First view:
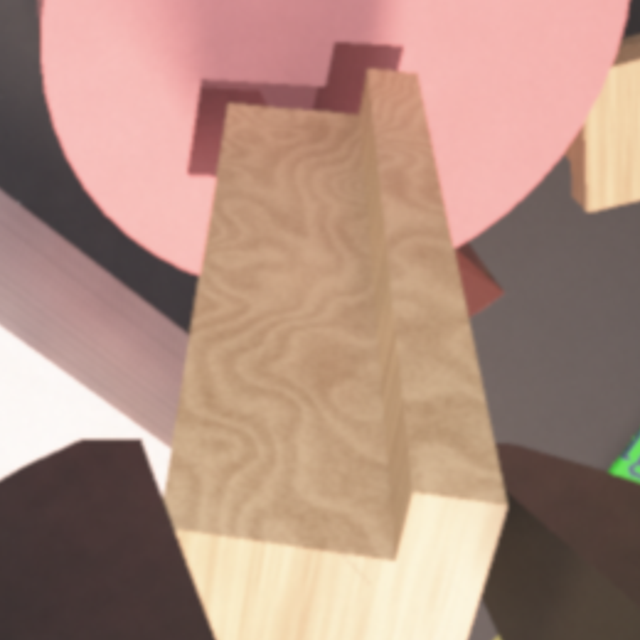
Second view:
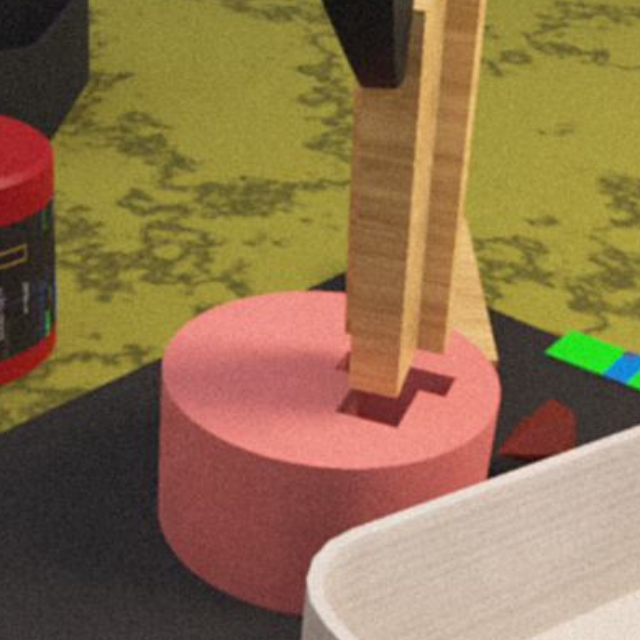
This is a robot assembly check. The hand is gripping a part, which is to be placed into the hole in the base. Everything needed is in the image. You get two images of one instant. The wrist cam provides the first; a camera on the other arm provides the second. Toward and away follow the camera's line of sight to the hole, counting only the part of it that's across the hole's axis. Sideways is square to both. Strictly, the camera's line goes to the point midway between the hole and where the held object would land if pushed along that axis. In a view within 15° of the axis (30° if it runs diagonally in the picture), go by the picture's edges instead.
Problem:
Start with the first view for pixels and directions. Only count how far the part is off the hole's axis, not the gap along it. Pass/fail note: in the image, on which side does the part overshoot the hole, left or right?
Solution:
Right
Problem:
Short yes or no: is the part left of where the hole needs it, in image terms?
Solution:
No
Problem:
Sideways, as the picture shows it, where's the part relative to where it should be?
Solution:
Too far right
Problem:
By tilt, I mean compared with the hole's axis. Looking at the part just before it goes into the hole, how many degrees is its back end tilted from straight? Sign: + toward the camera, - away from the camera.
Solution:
+6°
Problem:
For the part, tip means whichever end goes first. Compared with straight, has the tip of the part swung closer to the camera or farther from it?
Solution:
farther
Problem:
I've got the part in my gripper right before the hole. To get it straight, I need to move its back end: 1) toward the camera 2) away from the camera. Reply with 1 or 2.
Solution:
2
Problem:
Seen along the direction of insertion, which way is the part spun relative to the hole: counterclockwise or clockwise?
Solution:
It's spun counterclockwise.
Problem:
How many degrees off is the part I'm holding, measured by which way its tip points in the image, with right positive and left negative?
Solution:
10°
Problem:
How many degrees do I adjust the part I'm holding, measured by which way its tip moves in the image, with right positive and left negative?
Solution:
-10°
